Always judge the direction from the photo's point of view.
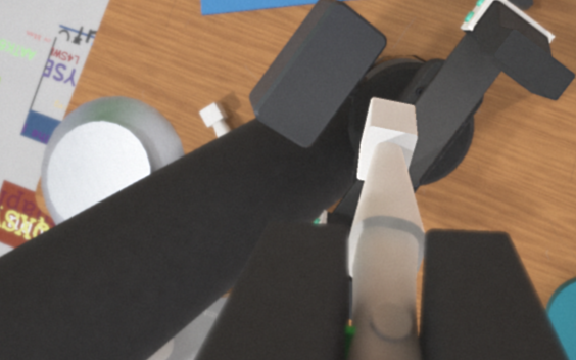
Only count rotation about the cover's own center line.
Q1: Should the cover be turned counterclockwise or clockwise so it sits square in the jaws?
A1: counterclockwise
